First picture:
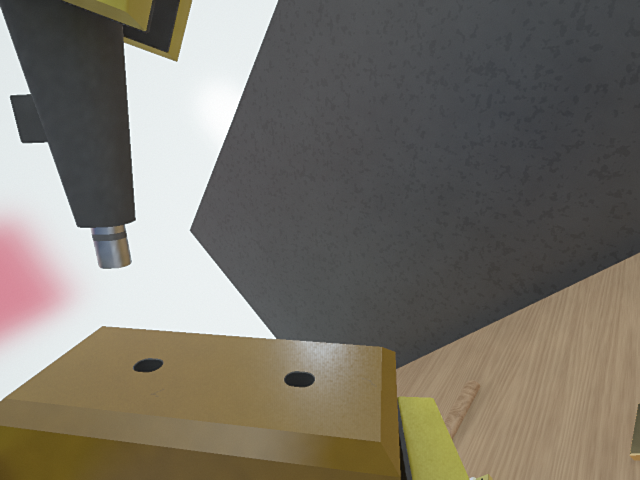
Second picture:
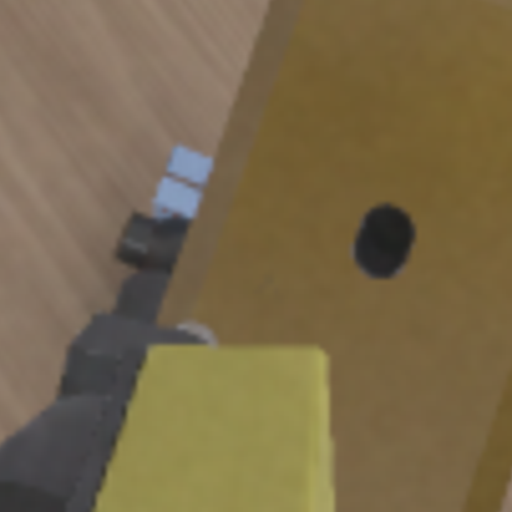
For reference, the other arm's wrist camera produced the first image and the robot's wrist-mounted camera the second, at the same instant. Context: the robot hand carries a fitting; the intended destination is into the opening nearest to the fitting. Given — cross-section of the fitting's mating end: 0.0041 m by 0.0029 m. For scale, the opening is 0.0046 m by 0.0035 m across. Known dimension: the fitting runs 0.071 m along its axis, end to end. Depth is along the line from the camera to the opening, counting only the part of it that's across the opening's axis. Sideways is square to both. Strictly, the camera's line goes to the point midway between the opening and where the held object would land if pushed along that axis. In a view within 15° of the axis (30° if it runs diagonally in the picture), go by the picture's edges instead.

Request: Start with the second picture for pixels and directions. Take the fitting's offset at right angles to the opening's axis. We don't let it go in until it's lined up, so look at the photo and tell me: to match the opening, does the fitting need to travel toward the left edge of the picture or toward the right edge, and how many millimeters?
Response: Toward the right edge, 7.9 mm
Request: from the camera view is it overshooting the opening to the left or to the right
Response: to the left
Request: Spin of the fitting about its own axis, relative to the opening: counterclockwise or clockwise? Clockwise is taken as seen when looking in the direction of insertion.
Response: counterclockwise
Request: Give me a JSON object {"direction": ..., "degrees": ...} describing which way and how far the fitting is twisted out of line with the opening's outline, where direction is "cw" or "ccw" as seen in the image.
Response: {"direction": "ccw", "degrees": 7}
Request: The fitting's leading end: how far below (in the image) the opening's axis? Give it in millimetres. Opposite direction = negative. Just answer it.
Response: 1.0
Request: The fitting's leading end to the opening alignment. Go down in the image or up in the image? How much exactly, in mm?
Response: up, 1.0 mm
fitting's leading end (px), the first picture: (115, 265)
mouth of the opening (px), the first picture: (148, 365)
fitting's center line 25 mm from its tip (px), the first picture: (73, 55)
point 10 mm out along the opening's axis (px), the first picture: (138, 311)
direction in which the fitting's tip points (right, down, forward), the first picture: [0.04, 0.96, 0.28]
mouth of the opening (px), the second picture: (384, 241)
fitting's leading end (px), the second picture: (188, 359)
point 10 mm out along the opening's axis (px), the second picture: (361, 285)
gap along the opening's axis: 20.8 mm
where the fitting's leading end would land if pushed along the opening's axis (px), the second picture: (265, 255)
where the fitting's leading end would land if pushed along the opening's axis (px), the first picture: (142, 396)
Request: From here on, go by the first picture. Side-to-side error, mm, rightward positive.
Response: -1.7 mm
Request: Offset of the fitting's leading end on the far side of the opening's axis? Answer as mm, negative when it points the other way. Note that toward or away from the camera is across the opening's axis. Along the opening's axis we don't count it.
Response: -7.7
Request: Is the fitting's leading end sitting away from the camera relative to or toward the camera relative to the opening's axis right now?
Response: toward
